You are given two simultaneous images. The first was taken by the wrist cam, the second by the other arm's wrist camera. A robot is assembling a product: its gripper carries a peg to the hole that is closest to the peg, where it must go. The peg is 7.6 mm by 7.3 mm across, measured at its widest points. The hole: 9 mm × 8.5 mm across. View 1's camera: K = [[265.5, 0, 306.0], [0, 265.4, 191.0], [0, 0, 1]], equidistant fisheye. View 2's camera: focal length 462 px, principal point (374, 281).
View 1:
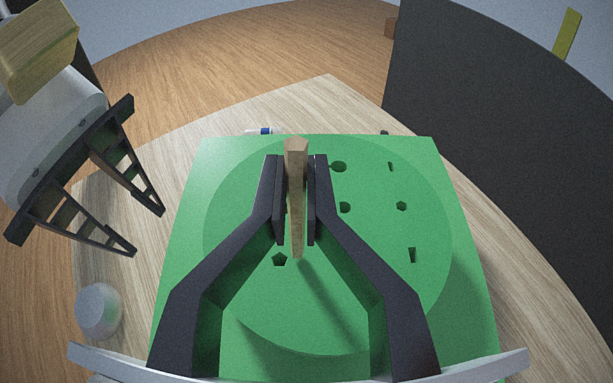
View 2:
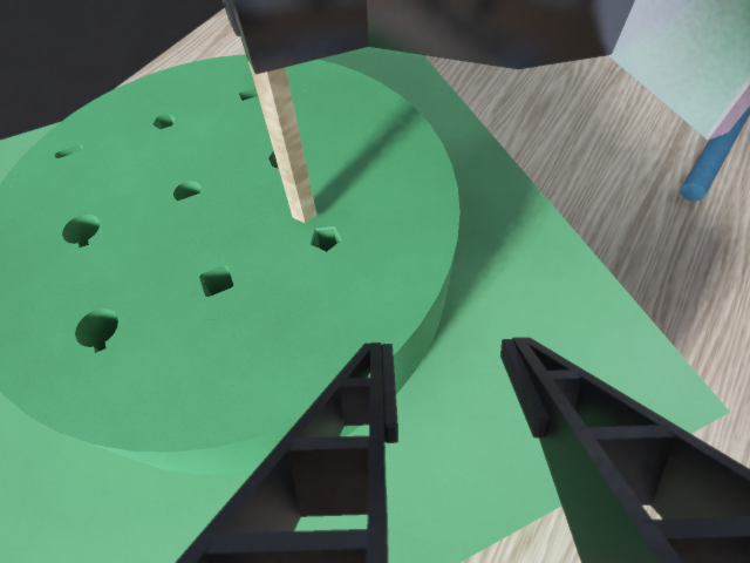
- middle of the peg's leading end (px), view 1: (297, 253)
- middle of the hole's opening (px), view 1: (279, 259)
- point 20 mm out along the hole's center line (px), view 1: (276, 244)
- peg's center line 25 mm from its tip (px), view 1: (296, 232)
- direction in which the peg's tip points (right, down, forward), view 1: [-0.02, 0.60, 0.80]
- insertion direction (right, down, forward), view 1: [0.00, 0.61, 0.79]
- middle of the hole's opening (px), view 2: (325, 238)
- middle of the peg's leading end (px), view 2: (304, 213)
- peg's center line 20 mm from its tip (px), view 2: (293, 166)
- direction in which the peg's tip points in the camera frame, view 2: [0.03, 0.53, 0.85]
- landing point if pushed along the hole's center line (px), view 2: (306, 218)
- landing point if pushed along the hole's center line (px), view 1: (297, 255)
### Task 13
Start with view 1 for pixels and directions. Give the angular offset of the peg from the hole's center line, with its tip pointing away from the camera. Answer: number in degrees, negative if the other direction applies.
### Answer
+1
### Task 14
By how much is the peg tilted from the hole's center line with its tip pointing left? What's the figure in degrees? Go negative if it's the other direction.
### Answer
+1
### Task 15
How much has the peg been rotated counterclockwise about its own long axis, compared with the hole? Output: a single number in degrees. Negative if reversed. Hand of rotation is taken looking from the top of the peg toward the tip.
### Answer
-1
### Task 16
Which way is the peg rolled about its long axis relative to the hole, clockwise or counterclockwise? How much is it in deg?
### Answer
1 degree clockwise
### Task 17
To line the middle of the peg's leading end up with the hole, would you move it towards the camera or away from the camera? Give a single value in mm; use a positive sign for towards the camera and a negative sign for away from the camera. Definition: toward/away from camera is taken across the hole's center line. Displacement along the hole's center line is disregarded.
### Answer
+1
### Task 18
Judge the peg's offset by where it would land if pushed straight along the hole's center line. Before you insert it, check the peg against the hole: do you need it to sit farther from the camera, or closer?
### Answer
Closer
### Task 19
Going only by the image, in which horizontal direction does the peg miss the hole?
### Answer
Rightward
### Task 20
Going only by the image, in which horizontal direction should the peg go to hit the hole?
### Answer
Leftward
